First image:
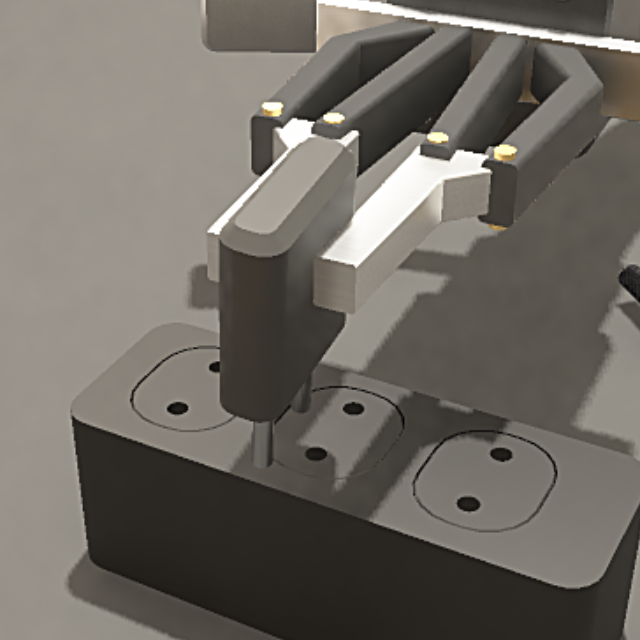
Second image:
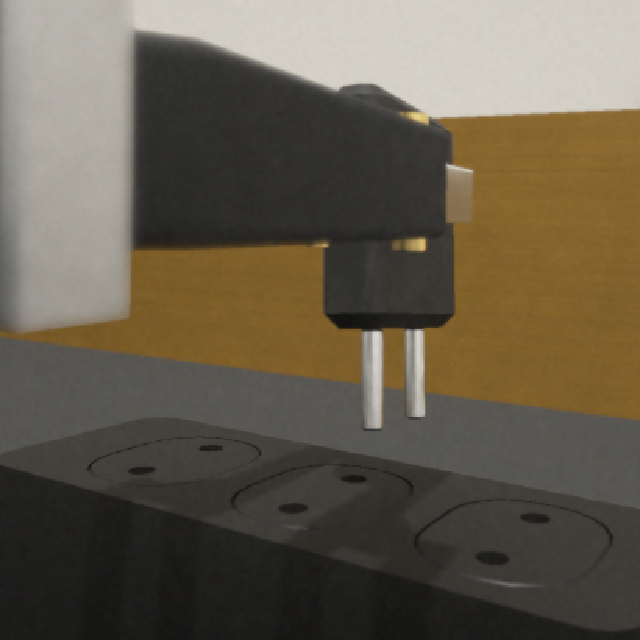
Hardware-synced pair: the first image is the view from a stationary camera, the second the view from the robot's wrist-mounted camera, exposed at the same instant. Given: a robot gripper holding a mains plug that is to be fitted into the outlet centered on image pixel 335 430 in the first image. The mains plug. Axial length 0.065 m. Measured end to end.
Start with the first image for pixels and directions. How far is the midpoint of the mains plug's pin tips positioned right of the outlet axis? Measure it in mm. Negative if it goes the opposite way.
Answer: -11.8
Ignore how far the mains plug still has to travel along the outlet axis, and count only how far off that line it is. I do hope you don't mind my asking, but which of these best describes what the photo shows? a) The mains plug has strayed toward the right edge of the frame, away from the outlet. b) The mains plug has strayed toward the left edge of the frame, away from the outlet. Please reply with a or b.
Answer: b
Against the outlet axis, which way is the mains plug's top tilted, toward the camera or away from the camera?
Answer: toward
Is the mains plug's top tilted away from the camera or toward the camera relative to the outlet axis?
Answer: toward
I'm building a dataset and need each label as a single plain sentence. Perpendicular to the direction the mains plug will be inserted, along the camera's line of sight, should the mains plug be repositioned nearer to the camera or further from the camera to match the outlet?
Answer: It should be repositioned further from the camera.
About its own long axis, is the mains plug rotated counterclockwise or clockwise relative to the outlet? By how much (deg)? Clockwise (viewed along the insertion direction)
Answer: counterclockwise, 3 degrees
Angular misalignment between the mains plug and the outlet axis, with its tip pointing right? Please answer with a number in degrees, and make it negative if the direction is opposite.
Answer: -2
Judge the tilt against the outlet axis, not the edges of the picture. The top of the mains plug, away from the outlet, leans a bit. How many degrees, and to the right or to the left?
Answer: 2° to the right
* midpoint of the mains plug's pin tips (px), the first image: [281, 434]
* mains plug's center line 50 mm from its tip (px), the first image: [288, 247]
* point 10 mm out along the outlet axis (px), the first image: [335, 395]
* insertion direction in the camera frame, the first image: [0.02, 0.82, 0.57]
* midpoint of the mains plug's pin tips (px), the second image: [394, 423]
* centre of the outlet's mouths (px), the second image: [325, 492]
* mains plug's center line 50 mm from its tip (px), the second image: [393, 176]
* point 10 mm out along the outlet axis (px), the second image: [327, 437]
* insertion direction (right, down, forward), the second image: [-0.03, 1.00, 0.00]
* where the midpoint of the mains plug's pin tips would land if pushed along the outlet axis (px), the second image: [393, 471]
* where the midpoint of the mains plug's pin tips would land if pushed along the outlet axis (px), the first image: [282, 469]
